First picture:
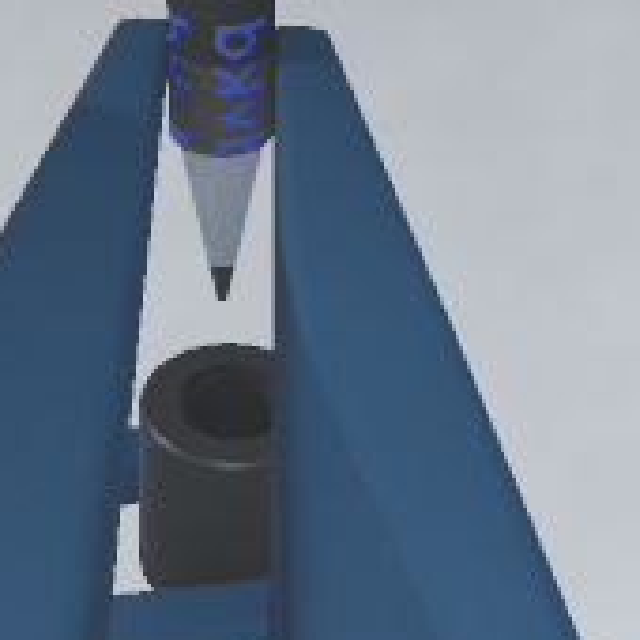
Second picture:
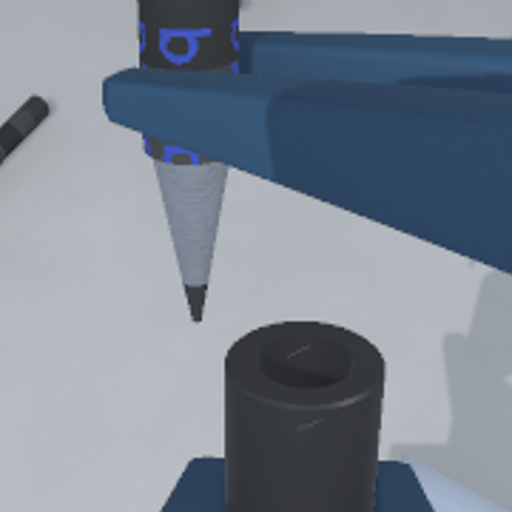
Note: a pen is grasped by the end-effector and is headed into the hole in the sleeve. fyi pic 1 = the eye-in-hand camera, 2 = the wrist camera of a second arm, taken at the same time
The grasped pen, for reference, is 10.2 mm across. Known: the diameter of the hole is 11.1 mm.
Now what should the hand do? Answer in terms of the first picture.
Tilt the pen's rear end 2 degrees to the right, pivoting on its leading end. Shift the pen 1.6 mm to the right and 13.1 mm nearer to the camera. Then slide it straight in.
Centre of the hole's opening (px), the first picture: (232, 400)
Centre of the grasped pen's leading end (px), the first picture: (222, 298)
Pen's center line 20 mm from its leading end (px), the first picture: (221, 144)
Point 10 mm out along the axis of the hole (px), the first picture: (236, 327)
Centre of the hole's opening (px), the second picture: (305, 360)
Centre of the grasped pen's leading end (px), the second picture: (197, 320)
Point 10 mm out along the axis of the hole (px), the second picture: (308, 283)
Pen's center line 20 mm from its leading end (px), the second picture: (191, 162)
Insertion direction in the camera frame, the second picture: [-0.04, 0.86, 0.50]
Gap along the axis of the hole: 2.5 mm
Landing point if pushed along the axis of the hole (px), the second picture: (197, 338)
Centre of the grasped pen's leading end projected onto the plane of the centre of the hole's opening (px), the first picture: (221, 316)

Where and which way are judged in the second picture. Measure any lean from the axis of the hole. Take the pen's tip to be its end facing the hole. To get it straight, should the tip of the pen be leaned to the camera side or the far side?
Lean it 2° to the camera side.

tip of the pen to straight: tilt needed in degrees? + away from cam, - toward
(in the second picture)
-2°

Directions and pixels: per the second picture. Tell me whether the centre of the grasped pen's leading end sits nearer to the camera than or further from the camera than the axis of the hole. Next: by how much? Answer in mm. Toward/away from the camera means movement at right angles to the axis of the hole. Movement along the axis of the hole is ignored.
4.4 mm further

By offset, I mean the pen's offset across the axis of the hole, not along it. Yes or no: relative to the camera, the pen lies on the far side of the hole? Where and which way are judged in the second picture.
Yes
